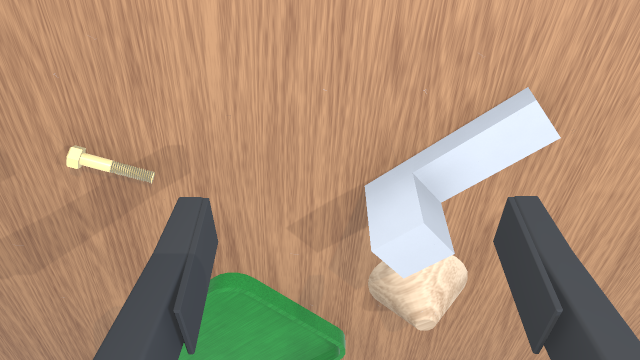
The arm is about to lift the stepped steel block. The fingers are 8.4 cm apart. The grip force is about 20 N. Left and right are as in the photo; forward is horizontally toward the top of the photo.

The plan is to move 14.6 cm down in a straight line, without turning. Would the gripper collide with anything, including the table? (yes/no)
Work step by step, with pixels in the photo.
Path of the gripper's tip: (356, 219) to (341, 19)
Height above the table: 14.1 cm to -0.5 cm
After 14.2 cm, a finger hits the table at (428, 5).
Answer: yes
